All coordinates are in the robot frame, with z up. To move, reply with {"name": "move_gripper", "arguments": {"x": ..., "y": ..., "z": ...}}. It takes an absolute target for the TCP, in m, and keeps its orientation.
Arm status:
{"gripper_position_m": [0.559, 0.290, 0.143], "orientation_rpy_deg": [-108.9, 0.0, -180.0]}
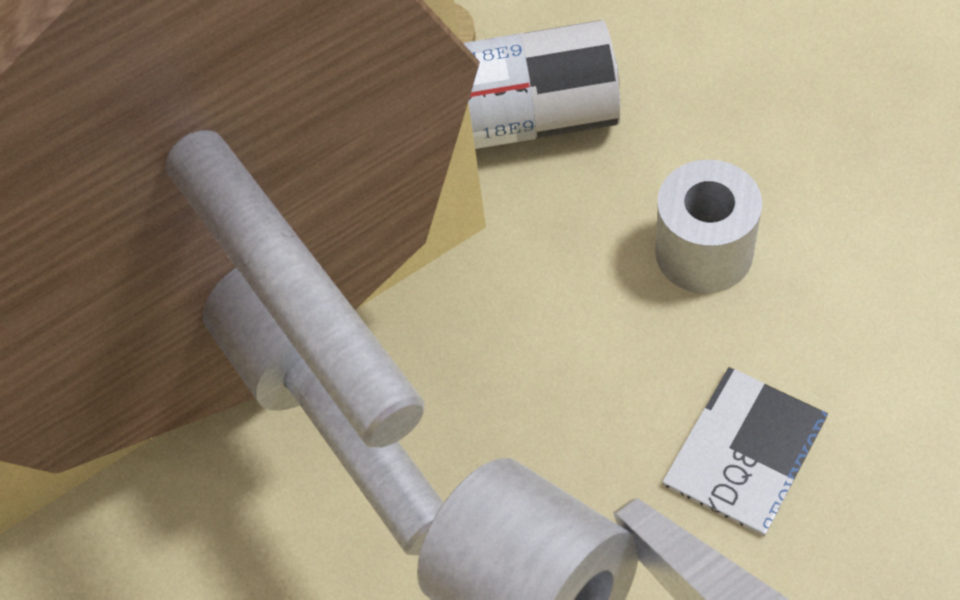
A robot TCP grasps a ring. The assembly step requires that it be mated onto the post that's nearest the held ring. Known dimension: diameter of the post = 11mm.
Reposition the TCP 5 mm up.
{"name": "move_gripper", "arguments": {"x": 0.559, "y": 0.290, "z": 0.148}}
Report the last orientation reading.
[-108.9, 0.0, -180.0]
